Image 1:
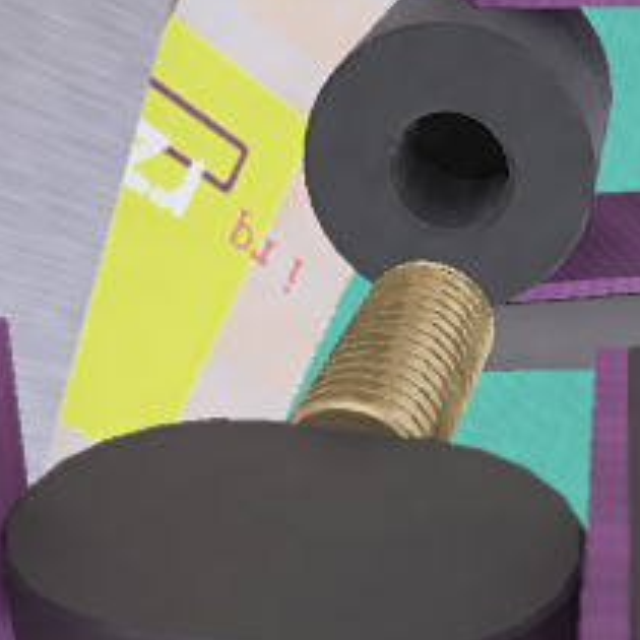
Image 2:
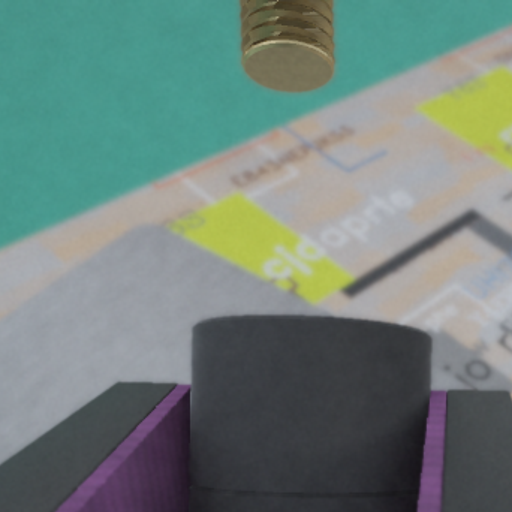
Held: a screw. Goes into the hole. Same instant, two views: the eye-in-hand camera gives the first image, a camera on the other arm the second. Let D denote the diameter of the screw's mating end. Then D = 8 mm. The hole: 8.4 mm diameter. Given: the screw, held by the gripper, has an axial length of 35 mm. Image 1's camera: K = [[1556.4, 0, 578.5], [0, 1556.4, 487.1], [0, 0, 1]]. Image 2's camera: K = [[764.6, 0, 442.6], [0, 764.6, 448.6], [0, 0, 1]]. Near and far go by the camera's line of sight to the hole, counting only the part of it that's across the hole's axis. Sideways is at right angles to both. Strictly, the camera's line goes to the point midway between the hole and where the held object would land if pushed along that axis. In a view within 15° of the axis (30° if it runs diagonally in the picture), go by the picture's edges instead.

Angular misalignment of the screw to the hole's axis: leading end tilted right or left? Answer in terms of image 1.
right
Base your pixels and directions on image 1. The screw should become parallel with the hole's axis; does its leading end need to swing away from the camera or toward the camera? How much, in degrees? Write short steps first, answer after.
If it were straight, the screw would be seen about 24° from end-on
It's seen about 28° from end-on
Its tail end leans 28 - 24 = 4° away from the camera, so its leading end points toward the camera
Answer: away, 4 deg
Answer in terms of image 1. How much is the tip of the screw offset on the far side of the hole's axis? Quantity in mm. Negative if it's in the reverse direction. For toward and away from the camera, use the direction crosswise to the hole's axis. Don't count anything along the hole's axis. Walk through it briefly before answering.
Image 1: leading end at (430, 321), hole at (447, 173)
Image 2: leading end at (289, 71), hole at (315, 331)
Let g be the gap along the axis, d the offset away from image 1's camera, and s the offset to the right in image 1
s ≈ 2.8 mm
In image 1 it looks 8.0 mm out along the axis: 0.32 g + 0.95 d - 0.04 s = 8.0
In image 2 it looks 21.6 mm out along the axis: 0.99 g - 0.06 d + 0.1 s = 21.6
Solving: g = 21.6 mm, d = 1.3 mm
Answer: +1.3
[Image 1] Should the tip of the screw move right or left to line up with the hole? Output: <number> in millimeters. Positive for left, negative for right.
+2.8
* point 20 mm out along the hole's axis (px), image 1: (399, 272)
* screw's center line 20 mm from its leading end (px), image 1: (337, 498)
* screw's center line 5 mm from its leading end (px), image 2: (287, 13)
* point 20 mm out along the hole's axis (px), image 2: (319, 101)
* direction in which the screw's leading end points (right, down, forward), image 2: [0.04, 1.00, -0.04]
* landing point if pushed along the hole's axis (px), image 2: (284, 327)
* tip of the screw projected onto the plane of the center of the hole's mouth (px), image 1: (476, 207)
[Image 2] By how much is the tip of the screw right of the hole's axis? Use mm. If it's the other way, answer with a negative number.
-2.6
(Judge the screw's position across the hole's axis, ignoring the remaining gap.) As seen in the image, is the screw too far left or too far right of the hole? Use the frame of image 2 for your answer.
Too far left
